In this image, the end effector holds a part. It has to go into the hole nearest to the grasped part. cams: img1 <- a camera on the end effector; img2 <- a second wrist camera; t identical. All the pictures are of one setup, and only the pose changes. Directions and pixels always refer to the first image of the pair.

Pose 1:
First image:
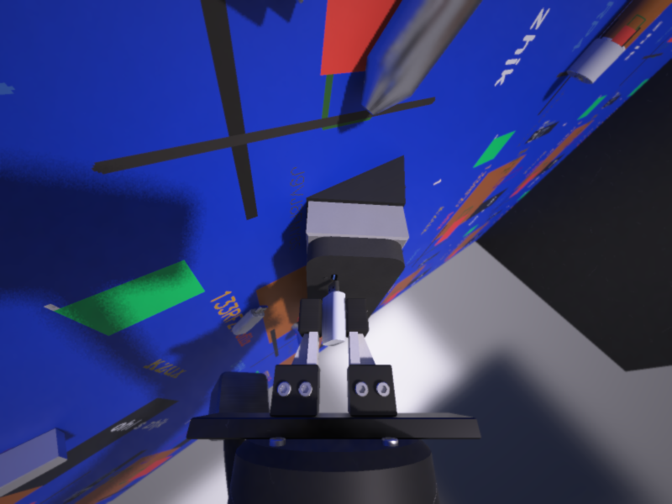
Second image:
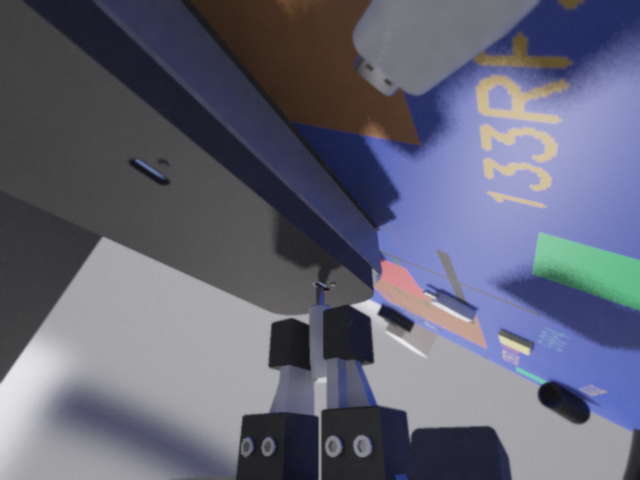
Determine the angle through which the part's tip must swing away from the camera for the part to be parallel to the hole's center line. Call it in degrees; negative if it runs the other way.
-2
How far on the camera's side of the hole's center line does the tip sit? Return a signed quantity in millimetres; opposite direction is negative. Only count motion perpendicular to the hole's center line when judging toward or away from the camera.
-2
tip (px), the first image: (333, 283)

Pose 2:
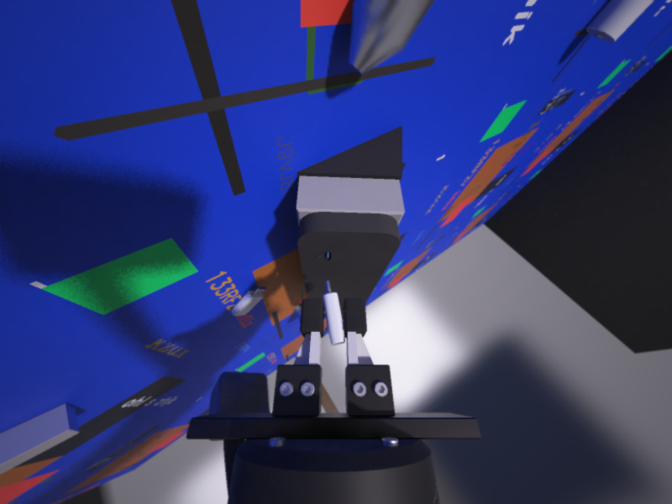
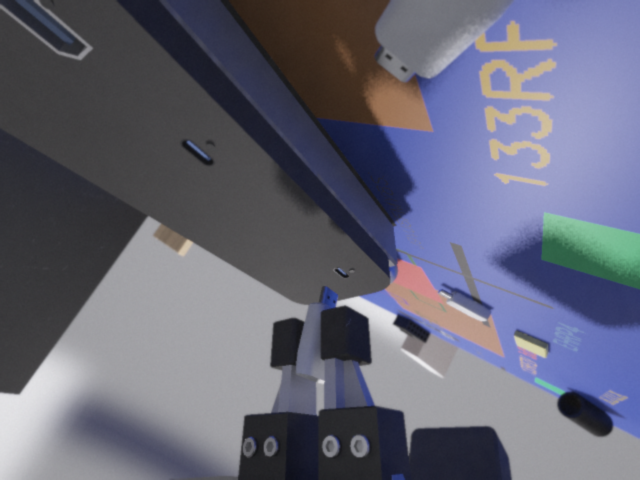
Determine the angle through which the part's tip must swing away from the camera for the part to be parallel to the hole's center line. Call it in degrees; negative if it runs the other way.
3
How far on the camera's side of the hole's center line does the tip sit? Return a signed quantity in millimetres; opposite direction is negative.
-8
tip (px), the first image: (327, 282)
